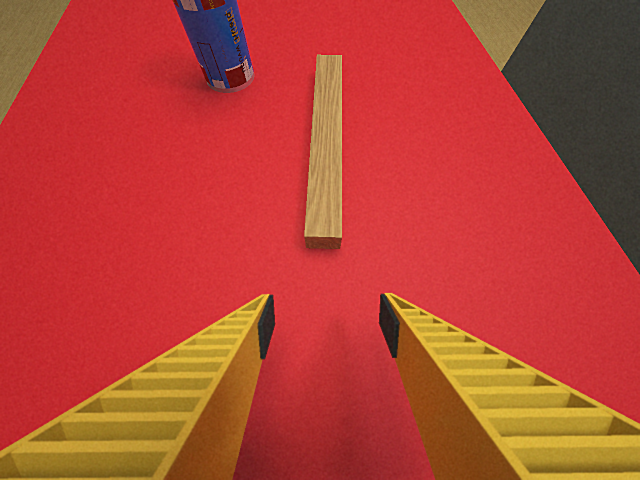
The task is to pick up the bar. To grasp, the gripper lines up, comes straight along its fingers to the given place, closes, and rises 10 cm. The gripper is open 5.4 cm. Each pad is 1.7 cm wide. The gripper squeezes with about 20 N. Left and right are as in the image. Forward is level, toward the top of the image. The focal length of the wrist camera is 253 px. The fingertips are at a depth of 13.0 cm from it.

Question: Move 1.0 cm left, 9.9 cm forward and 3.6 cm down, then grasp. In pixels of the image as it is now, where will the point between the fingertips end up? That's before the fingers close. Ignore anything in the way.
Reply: [311, 191]

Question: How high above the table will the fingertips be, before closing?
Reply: 1.0 cm

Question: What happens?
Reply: It's held firmly, and lifts cleanly.
